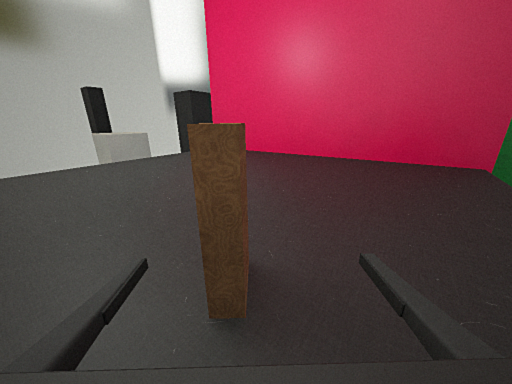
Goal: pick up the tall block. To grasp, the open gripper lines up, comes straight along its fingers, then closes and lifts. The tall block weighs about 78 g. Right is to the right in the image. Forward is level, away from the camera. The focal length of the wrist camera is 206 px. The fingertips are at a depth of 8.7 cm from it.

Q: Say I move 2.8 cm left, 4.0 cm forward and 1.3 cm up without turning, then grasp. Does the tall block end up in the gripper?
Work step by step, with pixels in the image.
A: Open fingertips: (129, 201) and (282, 198)
Their height above the table: 6.8 cm
Way in: clear.
The fingers overlap it by 2.2 cm from their tips.
Width at the pads: 2.2 cm
Once gripped, the pads press on it about 5° from head-on.
Weight: about 78 g
Center of mass: (228, 214)
The pads can hold that.
Answer: Yes

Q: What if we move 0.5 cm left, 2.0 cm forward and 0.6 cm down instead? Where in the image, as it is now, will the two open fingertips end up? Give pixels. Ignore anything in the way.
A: (159, 247) and (330, 243)

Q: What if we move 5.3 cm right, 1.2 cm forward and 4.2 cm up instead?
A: (273, 157) and (488, 154)

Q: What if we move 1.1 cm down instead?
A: (151, 284) and (355, 279)

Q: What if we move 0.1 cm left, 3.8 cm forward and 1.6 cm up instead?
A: (172, 196) and (329, 194)

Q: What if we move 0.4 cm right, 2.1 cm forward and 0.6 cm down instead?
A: (176, 246) and (345, 243)

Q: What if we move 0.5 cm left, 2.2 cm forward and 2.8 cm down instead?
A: (168, 278) and (325, 274)

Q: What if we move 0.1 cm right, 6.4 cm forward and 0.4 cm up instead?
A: (192, 199) and (318, 197)
